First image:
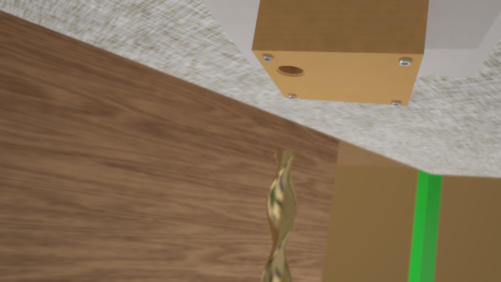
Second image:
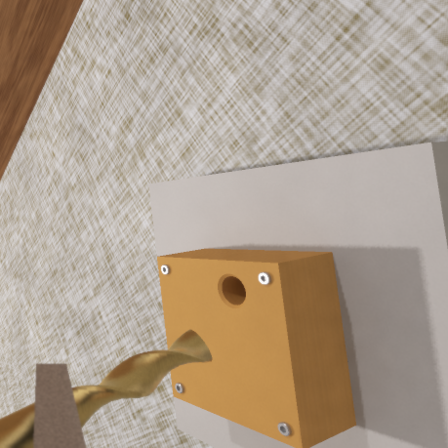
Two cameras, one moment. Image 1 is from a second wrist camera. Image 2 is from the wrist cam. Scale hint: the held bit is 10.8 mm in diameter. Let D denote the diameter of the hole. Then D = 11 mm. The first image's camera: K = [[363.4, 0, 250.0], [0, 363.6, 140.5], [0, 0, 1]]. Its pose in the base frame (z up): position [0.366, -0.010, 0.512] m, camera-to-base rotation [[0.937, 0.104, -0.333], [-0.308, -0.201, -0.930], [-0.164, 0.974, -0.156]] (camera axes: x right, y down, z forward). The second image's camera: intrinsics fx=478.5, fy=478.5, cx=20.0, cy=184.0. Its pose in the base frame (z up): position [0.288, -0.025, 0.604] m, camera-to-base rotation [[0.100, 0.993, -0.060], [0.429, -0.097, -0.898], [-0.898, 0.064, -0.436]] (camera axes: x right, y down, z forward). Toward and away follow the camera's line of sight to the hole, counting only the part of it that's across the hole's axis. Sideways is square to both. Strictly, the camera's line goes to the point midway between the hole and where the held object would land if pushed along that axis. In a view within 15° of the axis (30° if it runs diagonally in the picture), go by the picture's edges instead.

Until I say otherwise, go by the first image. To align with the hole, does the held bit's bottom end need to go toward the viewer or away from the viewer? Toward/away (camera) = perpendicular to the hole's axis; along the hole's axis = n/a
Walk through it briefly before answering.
The first image: leading end at (285, 152), hole at (290, 71)
The second image: leading end at (199, 345), hole at (231, 291)
Let g be the gap along the axis, d the offset away from the first image's camera, and s the offset to the right in the first image
s ≈ 2.7 mm
In the first image it looks 29.0 mm out along the axis: 0.94 g + 0.35 d = 29.0
In the second image it looks 13.4 mm across the axis (down is positive): -0.5 d + 0.86 s = 13.4
Solving: g = 39.1 mm, d = -22.2 mm
So: Away
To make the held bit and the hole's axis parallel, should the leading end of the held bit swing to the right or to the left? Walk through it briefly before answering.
Leading end at (285, 152)
30 mm back along its center line: (279, 236)
If it were straight, that would be at (272, 235)
The difference has a component of 6.8 px to the right
At about 2.88 px/mm, that's 6.8 / 2.88 = 2.4 mm
Its tail end leans asin(2.4 / 30) = 5° that way, so its leading end points to the left
So: Right
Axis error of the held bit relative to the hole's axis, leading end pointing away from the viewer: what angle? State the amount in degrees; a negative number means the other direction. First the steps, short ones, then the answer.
If it were straight, the held bit would be seen about 82° from end-on
It's seen about 76° from end-on
Its tail end leans 82 - 76 = 6° toward the viewer, so its leading end points away from the viewer
So: +6
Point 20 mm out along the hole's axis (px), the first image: (283, 115)
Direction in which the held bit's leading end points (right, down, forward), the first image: [0.09, -0.96, 0.27]
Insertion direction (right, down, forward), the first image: [0.16, -0.97, 0.16]
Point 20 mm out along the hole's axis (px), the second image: (192, 299)
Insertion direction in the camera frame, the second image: [0.90, -0.06, 0.44]
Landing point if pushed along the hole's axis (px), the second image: (283, 321)
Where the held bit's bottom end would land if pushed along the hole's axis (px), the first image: (300, 52)
